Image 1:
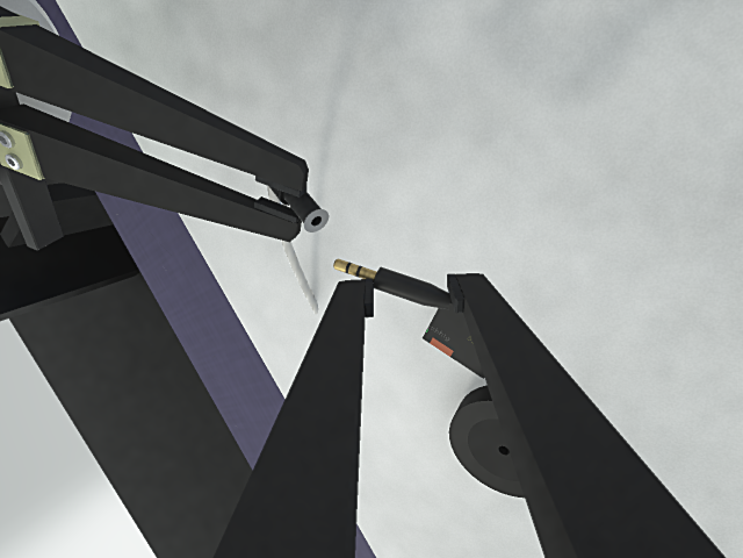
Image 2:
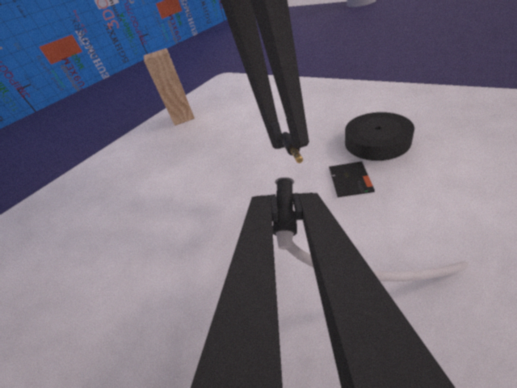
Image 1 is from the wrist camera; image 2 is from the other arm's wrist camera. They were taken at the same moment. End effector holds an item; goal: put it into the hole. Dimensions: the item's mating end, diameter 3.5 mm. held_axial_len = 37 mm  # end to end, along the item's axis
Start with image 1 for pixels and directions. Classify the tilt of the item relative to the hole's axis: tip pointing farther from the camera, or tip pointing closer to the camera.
closer

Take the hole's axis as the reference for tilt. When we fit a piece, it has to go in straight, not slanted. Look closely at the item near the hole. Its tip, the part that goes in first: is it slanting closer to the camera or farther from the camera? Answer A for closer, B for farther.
A

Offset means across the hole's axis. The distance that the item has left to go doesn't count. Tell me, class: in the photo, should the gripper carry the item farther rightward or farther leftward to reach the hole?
It should carry it farther rightward.

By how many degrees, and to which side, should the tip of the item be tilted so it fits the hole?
31° to the right

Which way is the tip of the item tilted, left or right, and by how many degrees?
Left, 31 degrees

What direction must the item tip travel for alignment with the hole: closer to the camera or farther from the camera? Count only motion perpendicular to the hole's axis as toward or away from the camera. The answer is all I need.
closer

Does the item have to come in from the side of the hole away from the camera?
Yes
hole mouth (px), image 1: (316, 221)
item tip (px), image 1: (335, 263)
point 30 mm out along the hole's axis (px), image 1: (371, 288)
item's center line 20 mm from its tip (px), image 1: (396, 284)
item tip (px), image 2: (299, 160)
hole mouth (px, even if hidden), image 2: (284, 182)
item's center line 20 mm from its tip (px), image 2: (291, 145)
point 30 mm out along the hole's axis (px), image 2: (284, 129)
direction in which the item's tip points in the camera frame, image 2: [0.11, 0.51, -0.85]
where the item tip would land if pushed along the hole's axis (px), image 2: (300, 183)
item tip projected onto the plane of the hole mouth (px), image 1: (315, 238)
